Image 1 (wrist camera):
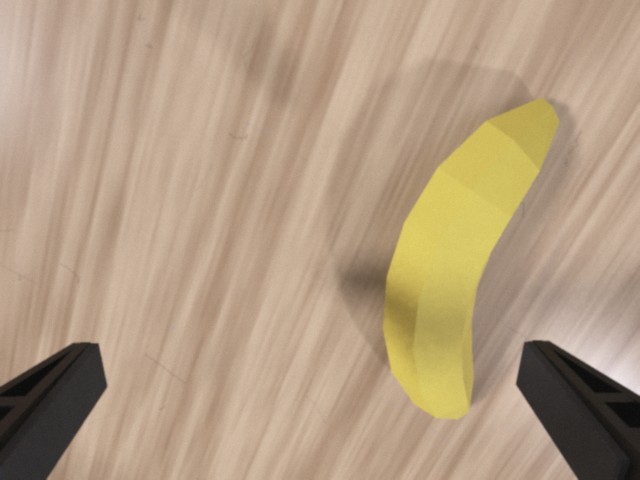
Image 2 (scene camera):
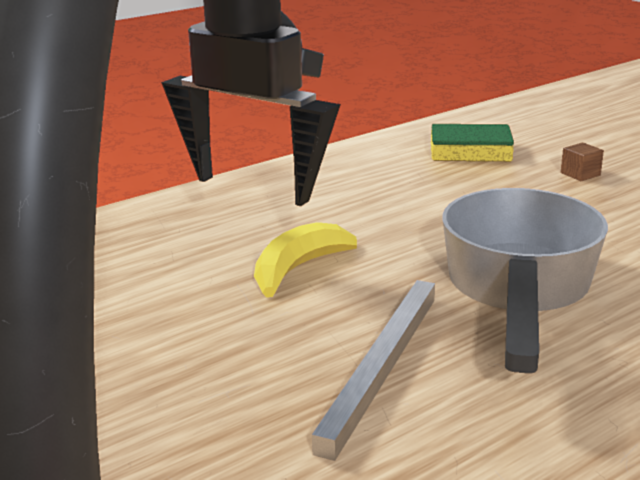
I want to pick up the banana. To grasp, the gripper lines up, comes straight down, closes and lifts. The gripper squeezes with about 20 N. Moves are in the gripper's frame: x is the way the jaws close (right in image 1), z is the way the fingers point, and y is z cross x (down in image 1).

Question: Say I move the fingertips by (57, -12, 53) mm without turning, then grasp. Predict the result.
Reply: It's held firmly, and lifts cleanly.
